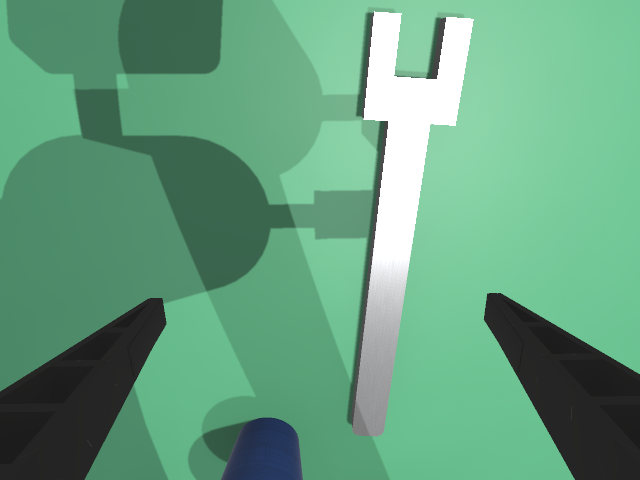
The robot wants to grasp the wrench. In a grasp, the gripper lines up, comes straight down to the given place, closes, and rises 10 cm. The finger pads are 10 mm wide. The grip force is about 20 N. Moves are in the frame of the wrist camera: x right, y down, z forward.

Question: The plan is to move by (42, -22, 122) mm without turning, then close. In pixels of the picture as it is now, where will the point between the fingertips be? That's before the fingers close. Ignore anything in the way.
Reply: (392, 240)

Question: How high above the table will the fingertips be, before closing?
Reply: 4 mm

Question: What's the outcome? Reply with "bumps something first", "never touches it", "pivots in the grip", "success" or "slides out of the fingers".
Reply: success
